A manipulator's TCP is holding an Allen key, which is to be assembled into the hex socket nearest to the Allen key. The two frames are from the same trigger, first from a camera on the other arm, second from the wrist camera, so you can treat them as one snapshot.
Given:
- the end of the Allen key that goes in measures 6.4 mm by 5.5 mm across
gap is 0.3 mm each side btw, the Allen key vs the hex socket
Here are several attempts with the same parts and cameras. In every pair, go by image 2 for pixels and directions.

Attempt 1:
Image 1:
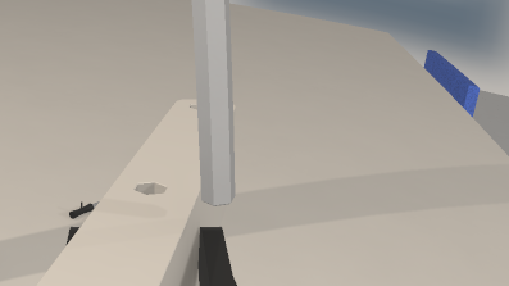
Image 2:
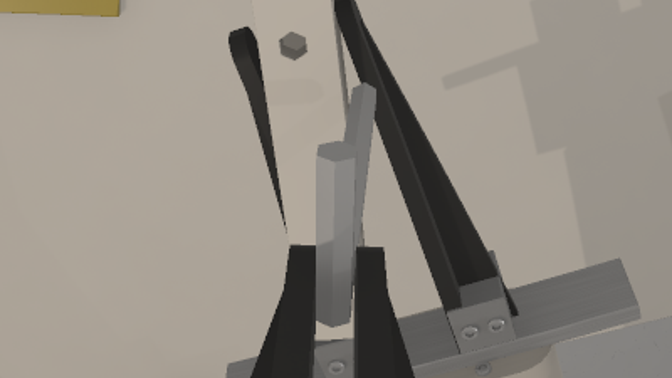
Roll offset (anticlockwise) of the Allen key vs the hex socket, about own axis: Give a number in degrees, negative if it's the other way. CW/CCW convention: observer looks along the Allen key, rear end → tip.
-7
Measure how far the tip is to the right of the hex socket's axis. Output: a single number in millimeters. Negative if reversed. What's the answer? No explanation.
17.2
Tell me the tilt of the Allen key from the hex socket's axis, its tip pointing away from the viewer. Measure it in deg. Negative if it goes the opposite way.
-4
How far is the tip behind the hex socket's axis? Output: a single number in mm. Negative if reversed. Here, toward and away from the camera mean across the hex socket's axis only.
9.0
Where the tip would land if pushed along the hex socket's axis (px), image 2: [364, 88]
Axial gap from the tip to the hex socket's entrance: 4.1 mm

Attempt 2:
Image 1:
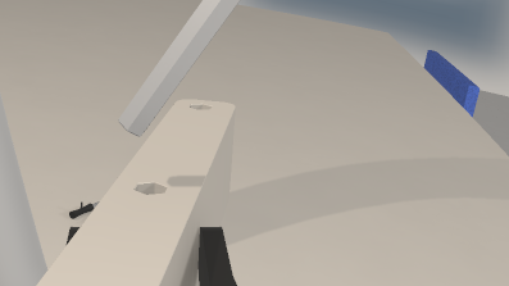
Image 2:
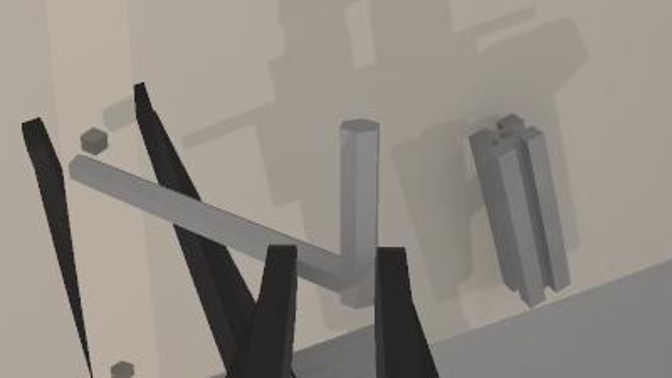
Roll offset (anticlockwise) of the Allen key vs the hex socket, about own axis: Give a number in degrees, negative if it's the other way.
0
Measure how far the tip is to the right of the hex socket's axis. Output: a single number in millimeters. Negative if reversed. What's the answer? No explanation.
-4.5
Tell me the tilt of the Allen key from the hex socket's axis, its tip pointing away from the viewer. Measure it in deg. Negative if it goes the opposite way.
1
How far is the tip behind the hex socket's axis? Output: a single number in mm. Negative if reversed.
0.0
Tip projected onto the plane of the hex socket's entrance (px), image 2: [75, 145]
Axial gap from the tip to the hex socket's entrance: 12.5 mm

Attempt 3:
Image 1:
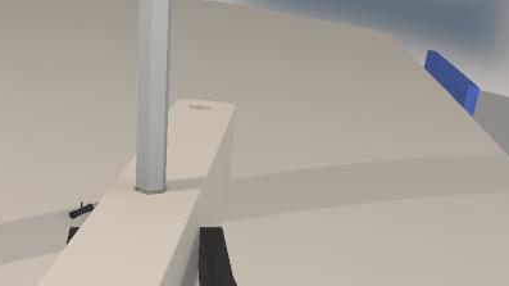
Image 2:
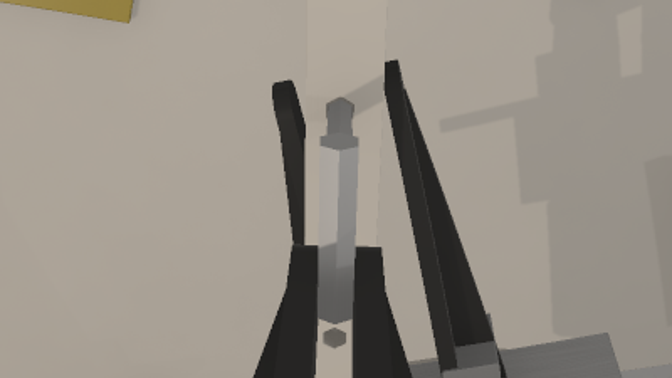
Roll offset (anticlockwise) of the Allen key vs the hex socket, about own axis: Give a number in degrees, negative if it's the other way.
0
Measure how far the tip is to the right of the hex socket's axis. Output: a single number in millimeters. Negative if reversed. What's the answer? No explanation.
0.0
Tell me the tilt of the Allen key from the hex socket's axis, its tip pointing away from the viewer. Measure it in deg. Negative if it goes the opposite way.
0
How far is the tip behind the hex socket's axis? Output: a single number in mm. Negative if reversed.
0.0
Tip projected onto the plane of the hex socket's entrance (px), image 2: [340, 111]
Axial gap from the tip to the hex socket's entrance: 0.1 mm

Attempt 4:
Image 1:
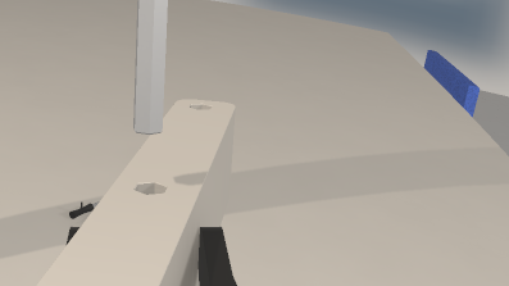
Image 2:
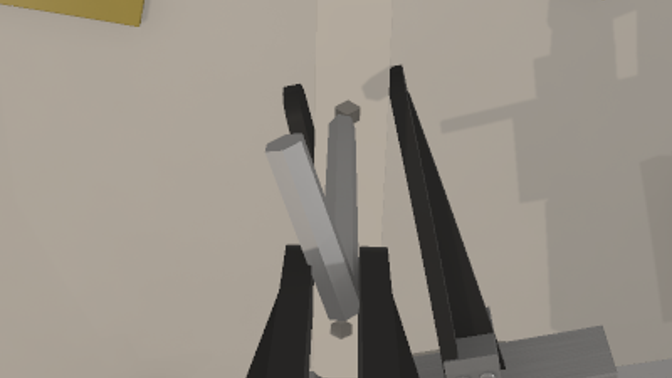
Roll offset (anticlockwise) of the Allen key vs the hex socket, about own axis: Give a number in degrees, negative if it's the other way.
19
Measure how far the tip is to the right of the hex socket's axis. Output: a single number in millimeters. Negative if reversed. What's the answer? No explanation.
-1.3
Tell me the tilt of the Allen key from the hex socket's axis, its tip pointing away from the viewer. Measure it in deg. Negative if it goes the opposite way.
3
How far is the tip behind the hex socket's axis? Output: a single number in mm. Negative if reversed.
-1.7
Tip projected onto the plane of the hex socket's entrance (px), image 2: [342, 107]
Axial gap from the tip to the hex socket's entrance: 11.5 mm

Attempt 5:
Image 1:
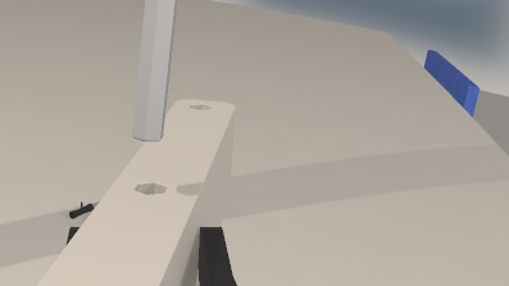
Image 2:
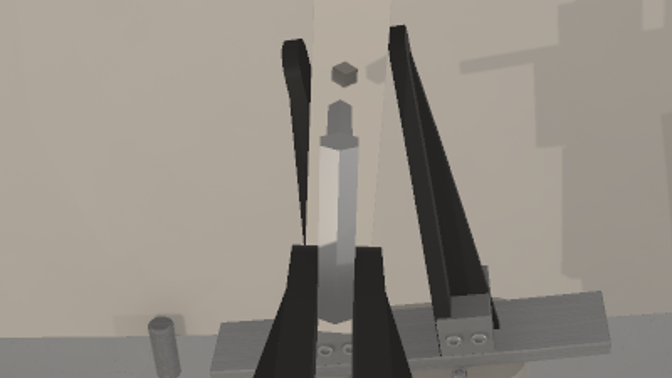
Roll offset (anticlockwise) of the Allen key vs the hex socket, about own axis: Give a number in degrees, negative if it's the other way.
2
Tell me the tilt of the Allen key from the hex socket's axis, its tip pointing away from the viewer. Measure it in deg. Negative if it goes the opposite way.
6
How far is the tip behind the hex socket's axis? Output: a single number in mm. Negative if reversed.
3.8
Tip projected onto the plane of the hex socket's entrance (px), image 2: [343, 88]
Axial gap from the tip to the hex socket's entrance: 11.7 mm
